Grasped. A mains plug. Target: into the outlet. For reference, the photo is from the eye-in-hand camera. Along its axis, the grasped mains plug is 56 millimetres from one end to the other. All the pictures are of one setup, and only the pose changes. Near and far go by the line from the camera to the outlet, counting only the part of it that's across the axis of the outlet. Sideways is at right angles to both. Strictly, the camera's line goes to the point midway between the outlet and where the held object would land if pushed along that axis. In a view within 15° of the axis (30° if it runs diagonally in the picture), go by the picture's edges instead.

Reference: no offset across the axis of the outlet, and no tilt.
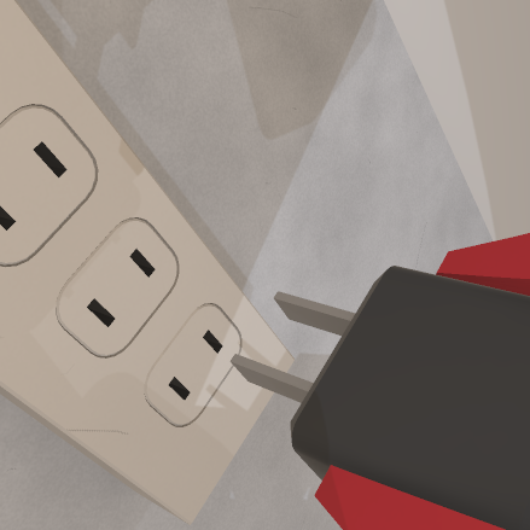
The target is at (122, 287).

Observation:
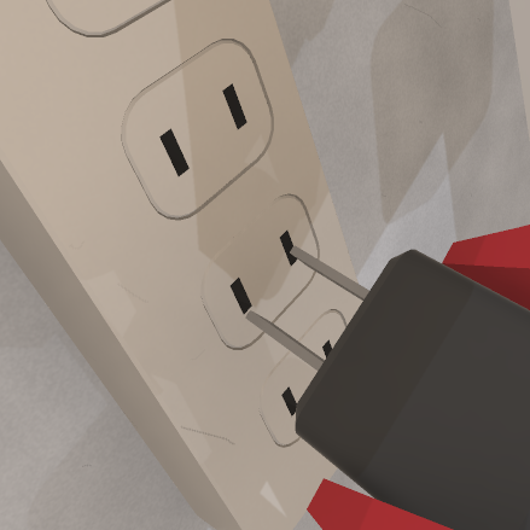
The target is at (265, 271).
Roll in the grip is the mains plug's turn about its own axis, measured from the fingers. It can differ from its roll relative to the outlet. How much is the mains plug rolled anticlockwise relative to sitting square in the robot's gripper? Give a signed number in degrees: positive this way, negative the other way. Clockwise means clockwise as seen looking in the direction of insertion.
17.1
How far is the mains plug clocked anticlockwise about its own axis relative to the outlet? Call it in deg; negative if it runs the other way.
25.5
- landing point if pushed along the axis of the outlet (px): (259, 278)

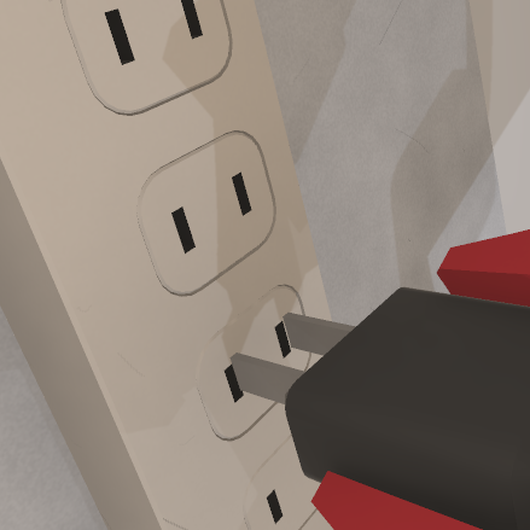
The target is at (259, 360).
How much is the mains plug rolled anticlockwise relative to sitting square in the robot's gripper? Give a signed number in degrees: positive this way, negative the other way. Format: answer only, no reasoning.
-23.2
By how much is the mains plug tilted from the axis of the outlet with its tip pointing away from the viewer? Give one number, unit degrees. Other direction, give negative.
2.4
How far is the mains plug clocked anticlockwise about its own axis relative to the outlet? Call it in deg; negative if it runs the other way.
-2.7
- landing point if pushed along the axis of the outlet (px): (249, 344)

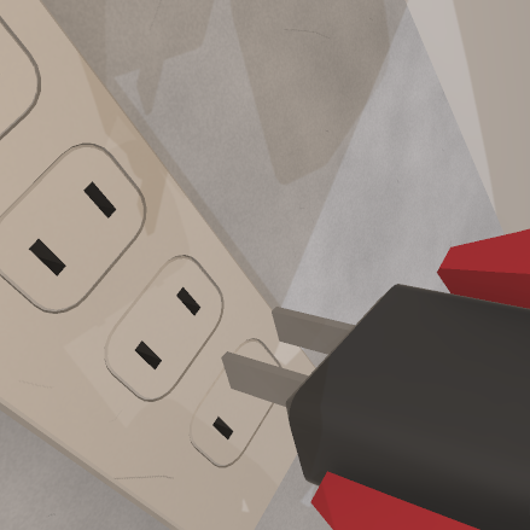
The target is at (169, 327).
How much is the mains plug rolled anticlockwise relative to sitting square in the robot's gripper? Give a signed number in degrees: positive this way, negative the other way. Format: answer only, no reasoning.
-20.5
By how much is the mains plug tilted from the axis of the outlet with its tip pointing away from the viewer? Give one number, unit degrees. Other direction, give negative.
-1.6
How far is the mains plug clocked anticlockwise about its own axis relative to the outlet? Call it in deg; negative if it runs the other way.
-20.5
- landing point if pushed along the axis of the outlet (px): (152, 311)

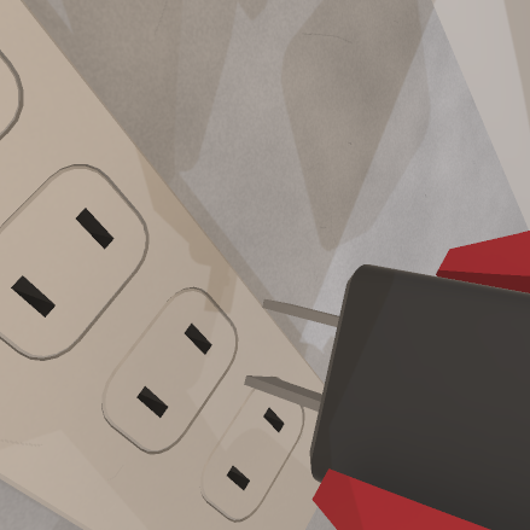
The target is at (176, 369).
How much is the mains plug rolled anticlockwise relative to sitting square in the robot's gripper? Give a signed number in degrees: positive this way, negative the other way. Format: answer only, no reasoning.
29.7
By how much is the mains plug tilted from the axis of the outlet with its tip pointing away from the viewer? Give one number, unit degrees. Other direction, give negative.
2.0
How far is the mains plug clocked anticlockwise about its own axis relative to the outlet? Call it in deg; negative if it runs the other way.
29.7
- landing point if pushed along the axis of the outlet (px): (217, 326)

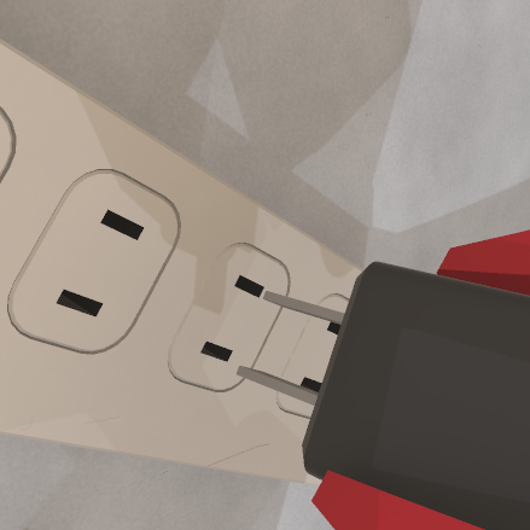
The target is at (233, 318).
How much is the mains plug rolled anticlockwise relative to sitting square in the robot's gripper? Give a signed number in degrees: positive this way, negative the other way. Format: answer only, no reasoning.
22.4
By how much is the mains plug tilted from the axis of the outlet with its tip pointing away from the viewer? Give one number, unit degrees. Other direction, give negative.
-1.6
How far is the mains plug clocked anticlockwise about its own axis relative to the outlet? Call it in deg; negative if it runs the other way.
2.8
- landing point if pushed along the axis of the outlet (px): (225, 315)

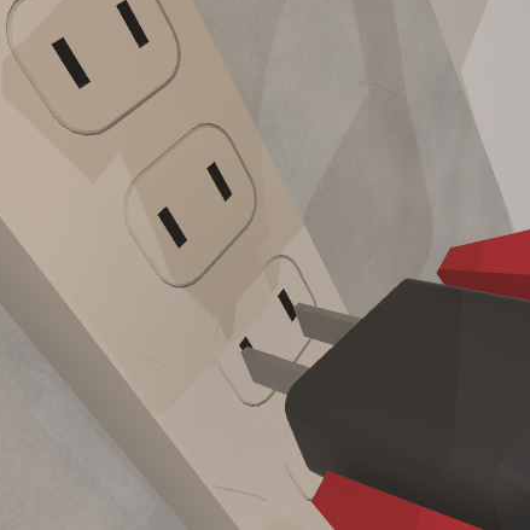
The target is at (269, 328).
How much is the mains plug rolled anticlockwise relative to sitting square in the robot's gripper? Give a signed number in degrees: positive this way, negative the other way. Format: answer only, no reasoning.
-18.0
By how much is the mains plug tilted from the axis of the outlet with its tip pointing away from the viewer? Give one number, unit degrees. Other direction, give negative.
5.2
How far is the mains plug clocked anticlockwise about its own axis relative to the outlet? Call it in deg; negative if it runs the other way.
-8.3
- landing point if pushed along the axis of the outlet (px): (239, 335)

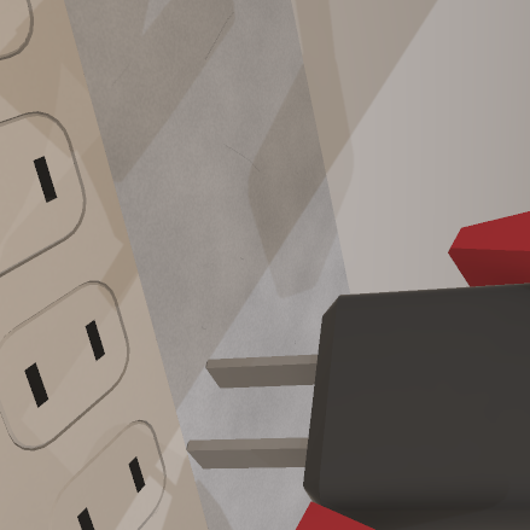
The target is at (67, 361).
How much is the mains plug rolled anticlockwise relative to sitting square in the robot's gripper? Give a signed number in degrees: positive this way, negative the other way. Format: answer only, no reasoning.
-2.5
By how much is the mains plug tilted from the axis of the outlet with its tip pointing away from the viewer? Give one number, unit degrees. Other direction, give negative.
-10.8
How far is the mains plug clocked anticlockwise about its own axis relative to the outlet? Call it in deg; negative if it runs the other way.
25.5
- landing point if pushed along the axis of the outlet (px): (71, 385)
